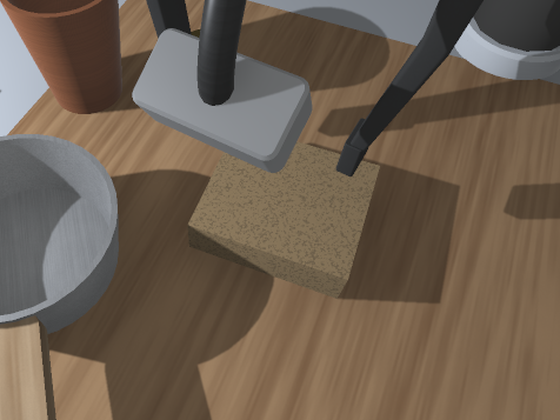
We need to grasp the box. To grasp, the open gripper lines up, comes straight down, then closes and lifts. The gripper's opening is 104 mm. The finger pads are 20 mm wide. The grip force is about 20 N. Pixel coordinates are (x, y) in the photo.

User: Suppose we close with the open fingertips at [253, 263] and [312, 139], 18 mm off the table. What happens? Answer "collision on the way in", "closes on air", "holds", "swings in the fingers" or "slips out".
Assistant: holds
